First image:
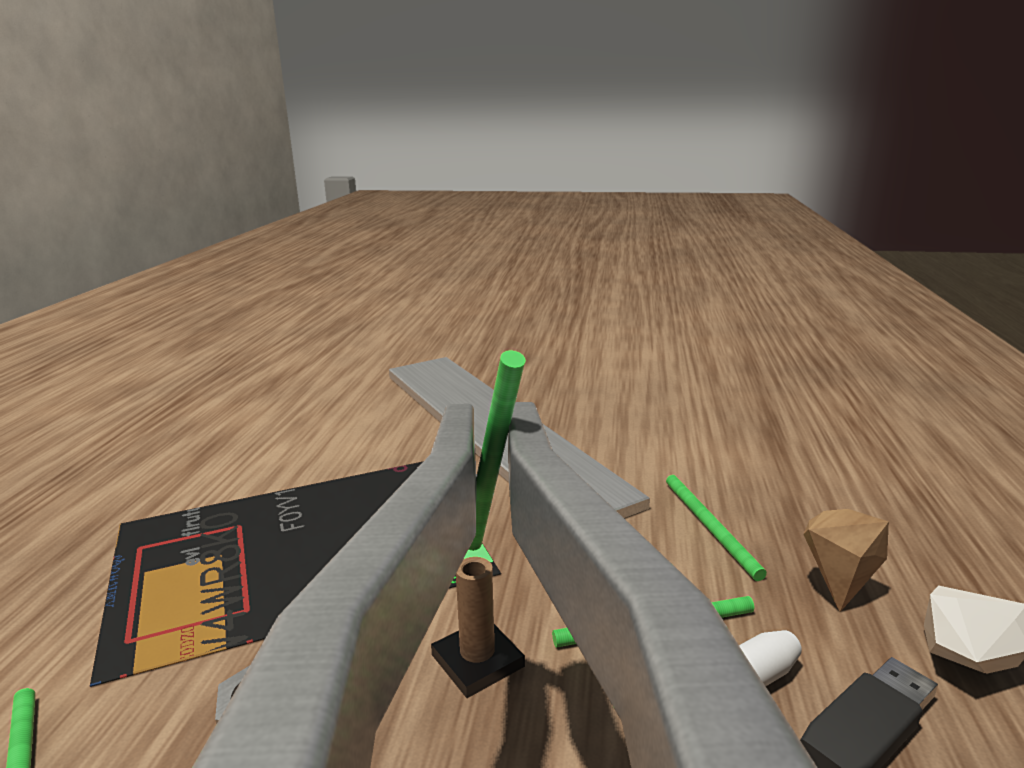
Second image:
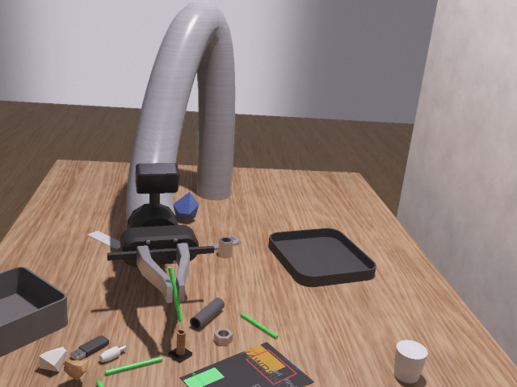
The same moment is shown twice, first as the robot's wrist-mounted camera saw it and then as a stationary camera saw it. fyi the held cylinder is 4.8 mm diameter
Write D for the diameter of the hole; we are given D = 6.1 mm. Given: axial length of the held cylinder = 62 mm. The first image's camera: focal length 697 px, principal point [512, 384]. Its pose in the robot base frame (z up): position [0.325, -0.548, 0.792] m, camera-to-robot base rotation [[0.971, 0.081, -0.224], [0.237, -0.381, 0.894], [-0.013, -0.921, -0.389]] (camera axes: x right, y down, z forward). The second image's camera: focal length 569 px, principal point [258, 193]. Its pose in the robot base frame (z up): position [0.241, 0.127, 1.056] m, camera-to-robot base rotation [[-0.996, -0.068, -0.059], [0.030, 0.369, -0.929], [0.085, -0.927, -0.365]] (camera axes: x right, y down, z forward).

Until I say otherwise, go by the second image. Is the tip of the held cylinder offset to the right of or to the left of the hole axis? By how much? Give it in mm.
1.0 mm left
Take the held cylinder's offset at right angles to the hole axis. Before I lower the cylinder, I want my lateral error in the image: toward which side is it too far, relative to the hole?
The left.
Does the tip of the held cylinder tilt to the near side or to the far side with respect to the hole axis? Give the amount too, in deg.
18 degrees to the near side
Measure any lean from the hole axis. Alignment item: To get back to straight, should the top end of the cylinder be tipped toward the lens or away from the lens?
The top end should be tipped 18° toward the lens.
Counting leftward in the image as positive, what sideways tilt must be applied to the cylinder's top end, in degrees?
-13°
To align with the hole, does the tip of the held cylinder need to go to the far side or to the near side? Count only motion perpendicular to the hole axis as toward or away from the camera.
near side
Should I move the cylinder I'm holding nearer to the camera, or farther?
I should move it nearer.
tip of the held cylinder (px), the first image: [472, 542]
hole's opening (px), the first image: [473, 567]
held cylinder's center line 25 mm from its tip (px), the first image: [486, 479]
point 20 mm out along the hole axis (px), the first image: [471, 502]
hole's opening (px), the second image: [181, 332]
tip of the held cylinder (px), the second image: [180, 321]
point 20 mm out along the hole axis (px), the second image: [182, 316]
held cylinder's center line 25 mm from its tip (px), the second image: [176, 299]
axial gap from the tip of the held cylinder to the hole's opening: 11.2 mm
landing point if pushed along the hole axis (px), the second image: [180, 329]
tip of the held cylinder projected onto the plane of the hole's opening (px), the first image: [474, 578]
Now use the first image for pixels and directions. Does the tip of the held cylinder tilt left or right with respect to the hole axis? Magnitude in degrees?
9 degrees left
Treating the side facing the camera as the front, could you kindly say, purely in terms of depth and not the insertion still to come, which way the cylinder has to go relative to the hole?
Toward the back
